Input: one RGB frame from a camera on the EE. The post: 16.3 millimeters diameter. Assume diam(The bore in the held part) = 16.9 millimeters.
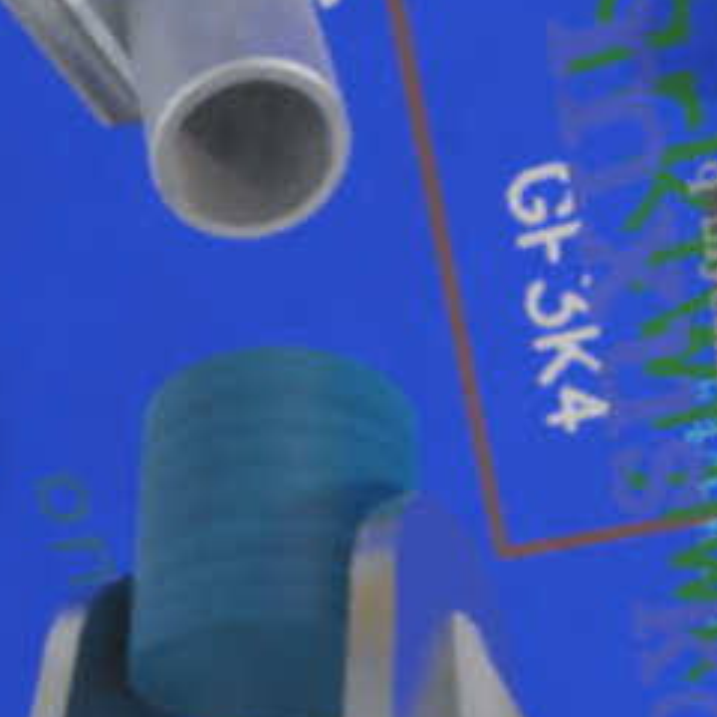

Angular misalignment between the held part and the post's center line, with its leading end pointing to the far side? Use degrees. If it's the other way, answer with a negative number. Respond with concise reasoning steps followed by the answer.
If it were straight, the held part would be seen about 51° from end-on
It's seen about 55° from end-on
Its back end leans 55 - 51 = 4° to the far side, so its leading end points to the near side
Final answer: -4

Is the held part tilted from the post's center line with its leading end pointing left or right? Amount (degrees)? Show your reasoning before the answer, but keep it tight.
Leading end at (280, 431)
20 mm back along its center line: (279, 676)
If it were straight, that would be at (331, 660)
The difference has a component of 55.3 px left
At about 14.64 px/mm, that's 55.3 / 14.64 = 3.8 mm
Its back end leans asin(3.8 / 20) = 11° that way, so its leading end points right
Final answer: right, 11°

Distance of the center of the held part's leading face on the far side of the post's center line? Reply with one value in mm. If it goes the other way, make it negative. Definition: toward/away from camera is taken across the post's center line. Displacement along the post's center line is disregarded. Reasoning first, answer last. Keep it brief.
Leading end at (280, 431), post at (252, 158)
Gap along the axis ≈ 23.0 mm
Pushed straight on, it lands at (233, 222)
Its miss has a component of 57.4 px to the far side
Scale that way ≈ 10.2 px/mm
Offset = 57.4 / 10.2 = 5.6 mm
Final answer: +5.6
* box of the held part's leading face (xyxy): [143, 343, 417, 502]
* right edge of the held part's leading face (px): (416, 420)
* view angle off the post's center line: 38°
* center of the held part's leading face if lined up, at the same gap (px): (305, 372)
